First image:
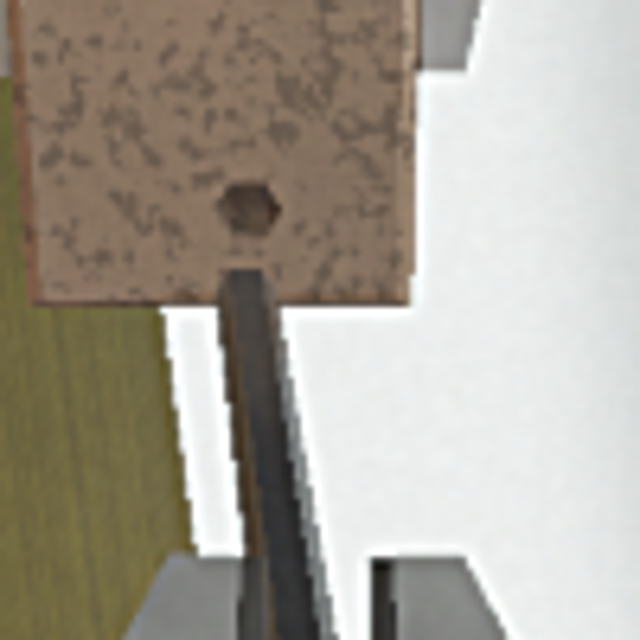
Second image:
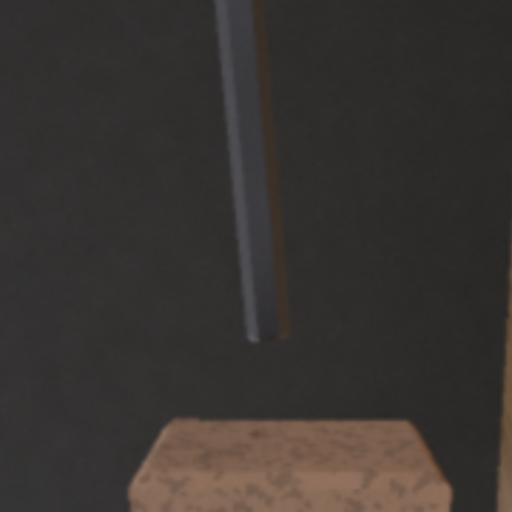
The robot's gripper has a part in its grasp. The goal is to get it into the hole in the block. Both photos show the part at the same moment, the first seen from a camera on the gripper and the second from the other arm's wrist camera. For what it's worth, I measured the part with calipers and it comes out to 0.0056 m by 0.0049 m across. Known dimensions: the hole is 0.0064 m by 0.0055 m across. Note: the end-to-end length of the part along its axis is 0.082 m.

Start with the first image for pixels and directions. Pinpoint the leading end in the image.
(245, 292)
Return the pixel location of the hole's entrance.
(247, 210)
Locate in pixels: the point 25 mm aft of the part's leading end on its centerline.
(266, 435)
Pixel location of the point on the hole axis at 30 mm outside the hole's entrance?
(237, 360)
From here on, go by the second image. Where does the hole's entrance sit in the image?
(269, 434)
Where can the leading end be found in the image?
(269, 337)
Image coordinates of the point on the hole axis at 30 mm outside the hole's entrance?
(269, 189)
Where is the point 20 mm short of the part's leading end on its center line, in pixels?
(254, 171)
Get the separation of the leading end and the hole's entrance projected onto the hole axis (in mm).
12.1 mm
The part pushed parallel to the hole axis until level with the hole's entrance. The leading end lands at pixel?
(269, 430)
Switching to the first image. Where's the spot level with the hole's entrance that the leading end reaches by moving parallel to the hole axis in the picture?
(249, 235)
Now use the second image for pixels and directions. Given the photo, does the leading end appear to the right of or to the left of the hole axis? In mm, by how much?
left, 0.1 mm
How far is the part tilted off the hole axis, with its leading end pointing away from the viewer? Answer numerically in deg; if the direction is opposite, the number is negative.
-1
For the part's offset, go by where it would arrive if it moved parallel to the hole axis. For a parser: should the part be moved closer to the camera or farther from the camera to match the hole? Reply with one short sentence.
It should be moved closer to the camera.
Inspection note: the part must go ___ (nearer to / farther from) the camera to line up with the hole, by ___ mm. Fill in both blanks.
Nearer to, 2.5 mm
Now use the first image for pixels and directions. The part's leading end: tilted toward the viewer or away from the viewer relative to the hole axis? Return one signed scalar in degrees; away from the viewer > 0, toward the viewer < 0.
0
